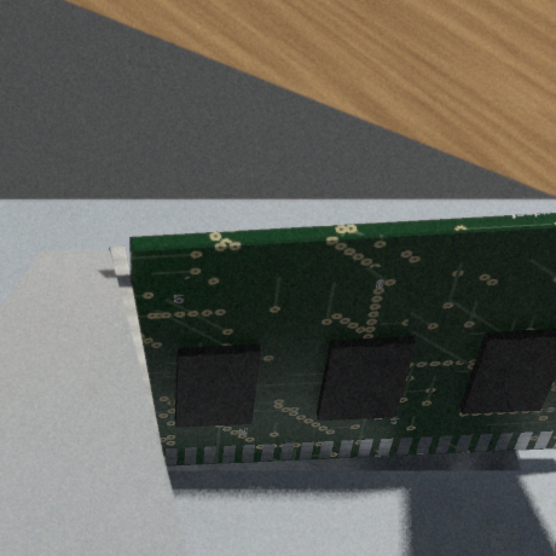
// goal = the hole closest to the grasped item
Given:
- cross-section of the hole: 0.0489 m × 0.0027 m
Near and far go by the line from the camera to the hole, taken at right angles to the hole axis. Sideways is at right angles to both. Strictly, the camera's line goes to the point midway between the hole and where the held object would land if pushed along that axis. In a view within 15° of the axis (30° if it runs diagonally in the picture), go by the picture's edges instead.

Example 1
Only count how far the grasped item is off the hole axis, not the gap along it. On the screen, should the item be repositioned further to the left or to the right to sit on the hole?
It should be repositioned further to the left.
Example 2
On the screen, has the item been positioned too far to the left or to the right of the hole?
It has been positioned too far to the right.
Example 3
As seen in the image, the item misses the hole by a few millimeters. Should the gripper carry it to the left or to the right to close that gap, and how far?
To the left, 6 mm
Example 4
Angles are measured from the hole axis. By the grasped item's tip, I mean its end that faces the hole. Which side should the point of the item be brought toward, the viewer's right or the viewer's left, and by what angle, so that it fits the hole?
The viewer's left, 5°
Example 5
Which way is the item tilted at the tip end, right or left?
Right
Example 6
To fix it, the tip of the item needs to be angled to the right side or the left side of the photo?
It needs to be angled to the left side.
